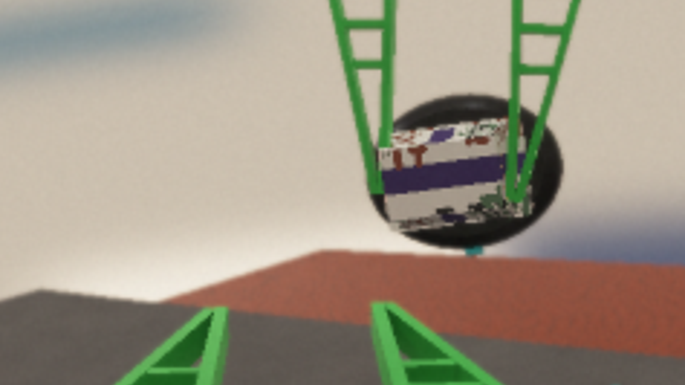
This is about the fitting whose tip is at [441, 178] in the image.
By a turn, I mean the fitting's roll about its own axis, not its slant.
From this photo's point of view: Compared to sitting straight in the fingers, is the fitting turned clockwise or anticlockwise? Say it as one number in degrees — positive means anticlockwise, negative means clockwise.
10

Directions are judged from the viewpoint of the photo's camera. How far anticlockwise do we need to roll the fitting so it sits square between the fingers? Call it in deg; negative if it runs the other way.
-10

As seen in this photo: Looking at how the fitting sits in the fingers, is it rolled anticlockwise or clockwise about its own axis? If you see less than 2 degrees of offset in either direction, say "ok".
anticlockwise

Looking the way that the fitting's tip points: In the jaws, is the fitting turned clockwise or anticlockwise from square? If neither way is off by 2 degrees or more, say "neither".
clockwise
